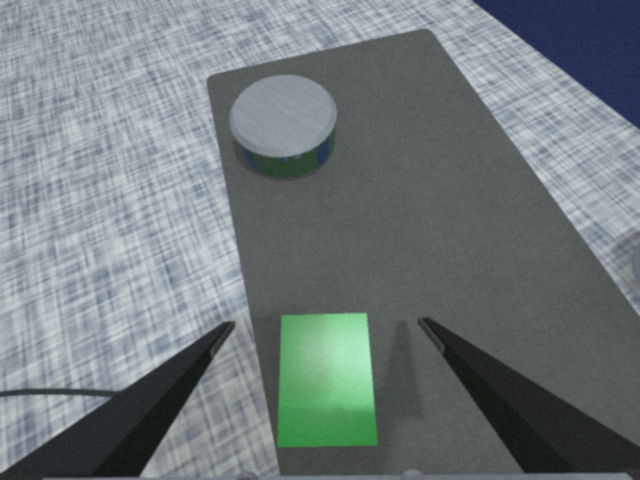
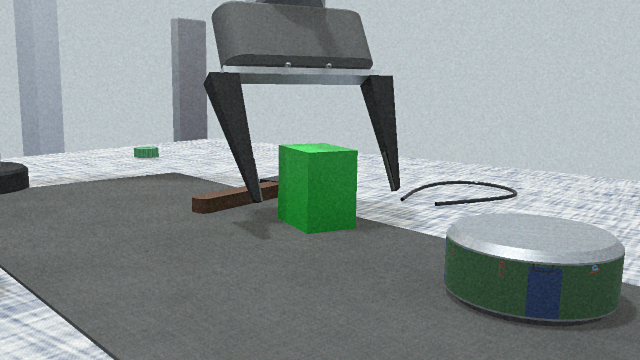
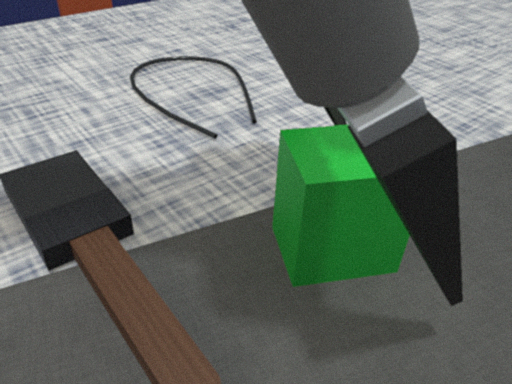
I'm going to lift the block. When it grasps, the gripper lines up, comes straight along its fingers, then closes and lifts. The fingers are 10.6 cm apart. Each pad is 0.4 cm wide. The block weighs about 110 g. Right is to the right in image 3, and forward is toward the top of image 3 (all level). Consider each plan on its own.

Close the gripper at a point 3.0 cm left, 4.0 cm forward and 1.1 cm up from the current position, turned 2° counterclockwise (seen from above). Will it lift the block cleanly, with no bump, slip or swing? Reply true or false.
false

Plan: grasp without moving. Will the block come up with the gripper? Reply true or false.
true

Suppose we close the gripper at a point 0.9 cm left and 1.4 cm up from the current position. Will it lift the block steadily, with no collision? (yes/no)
yes

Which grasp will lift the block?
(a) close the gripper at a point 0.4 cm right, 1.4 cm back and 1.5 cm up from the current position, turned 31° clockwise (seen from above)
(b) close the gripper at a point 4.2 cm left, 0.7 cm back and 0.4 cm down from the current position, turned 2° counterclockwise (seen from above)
(b)

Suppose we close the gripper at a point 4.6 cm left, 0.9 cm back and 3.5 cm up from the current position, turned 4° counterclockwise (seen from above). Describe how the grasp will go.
The fingers miss it, and close on air.

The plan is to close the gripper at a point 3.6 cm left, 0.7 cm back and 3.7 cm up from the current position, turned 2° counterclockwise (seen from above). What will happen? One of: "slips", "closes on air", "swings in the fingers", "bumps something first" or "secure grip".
closes on air

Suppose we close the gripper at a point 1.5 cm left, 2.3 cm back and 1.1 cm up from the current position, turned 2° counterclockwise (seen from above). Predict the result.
It's held firmly, and lifts cleanly.

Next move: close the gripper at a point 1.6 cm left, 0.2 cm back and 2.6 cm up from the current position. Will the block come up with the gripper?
Yes.

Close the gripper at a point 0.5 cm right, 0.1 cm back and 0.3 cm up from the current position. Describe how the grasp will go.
It's held firmly, and lifts cleanly.
